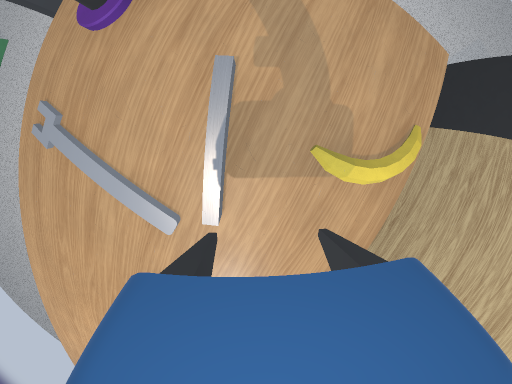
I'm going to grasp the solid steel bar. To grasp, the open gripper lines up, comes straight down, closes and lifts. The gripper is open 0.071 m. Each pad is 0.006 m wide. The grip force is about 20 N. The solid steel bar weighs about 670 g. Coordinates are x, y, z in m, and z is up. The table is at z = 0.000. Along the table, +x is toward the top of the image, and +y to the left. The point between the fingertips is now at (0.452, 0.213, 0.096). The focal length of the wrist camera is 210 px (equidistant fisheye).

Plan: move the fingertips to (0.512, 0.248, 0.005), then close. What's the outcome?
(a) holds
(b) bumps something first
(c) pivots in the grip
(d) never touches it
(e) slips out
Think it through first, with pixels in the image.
Open fingertips: (193, 140) and (261, 138)
Their height above the table: 0.005 m
Way in: clear.
The fingers overlap it by 0.025 m from their tips.
Width at the pads: 0.018 m
Once gripped, the pads press on it about 5° from head-on.
Weight: about 670 g
Center of mass: (217, 141), 0.002 m horizontally from the middle of where it's gripped
The pads can hold that.
Answer: a
